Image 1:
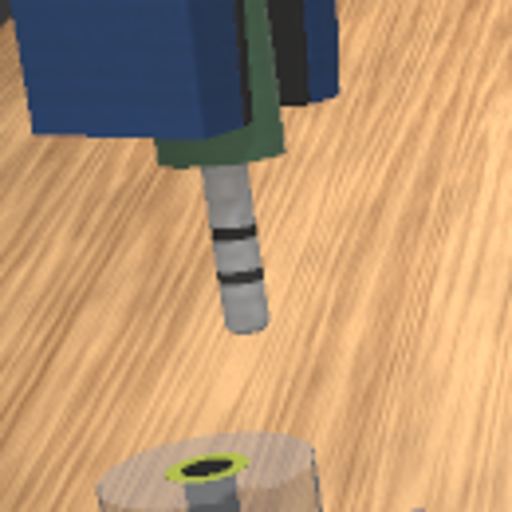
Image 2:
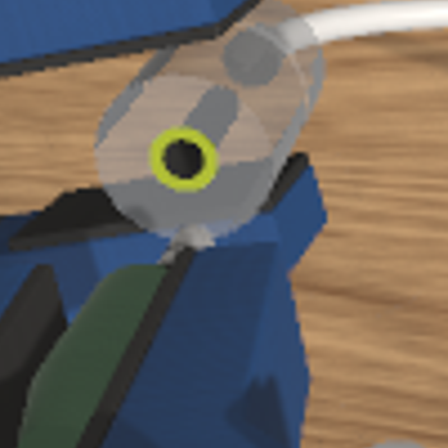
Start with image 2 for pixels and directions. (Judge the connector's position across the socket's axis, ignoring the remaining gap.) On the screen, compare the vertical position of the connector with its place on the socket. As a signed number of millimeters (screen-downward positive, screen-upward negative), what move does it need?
-3.1 mm
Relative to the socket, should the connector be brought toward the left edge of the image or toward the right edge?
It should be brought toward the left edge.
